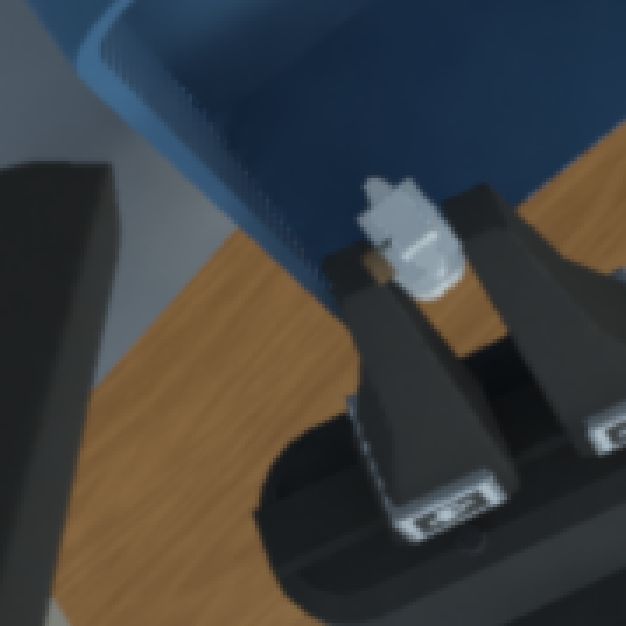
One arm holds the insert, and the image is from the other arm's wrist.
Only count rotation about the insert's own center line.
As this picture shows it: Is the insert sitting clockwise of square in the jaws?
no
